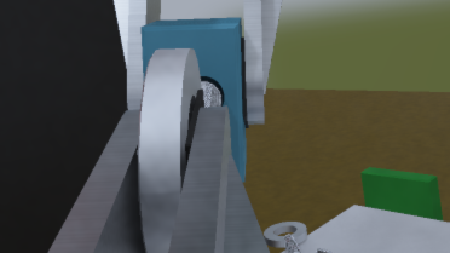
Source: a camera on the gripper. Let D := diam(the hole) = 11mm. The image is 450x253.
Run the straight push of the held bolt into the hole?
Yes. It's lined up and straight, so push it straight in.
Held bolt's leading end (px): [202, 100]
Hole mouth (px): [202, 97]
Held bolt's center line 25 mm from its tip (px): [190, 124]
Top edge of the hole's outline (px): [202, 76]
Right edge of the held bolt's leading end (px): [221, 100]
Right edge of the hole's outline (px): [224, 97]
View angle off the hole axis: 12°
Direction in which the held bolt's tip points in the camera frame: [-0.03, -0.05, 1.00]
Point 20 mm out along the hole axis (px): [194, 115]
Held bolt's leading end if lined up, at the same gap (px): [202, 98]
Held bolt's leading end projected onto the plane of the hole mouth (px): [202, 99]
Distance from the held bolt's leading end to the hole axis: 0.4 mm
